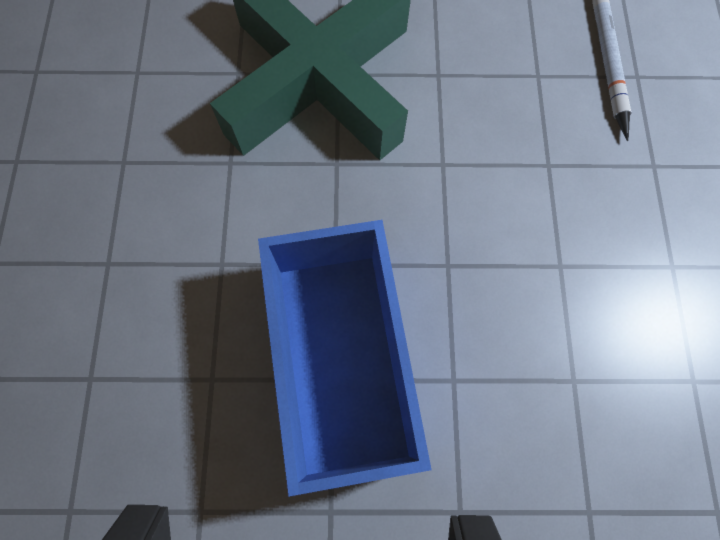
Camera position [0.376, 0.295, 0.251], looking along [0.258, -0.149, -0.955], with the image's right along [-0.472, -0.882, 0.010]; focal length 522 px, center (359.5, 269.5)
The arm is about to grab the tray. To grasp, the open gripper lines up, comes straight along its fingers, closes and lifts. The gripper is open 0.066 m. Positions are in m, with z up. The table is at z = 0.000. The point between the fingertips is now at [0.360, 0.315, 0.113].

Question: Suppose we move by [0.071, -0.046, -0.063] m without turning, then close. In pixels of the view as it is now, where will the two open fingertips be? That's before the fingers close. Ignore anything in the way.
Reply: [263, 270] and [427, 276]

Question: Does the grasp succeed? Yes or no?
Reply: No
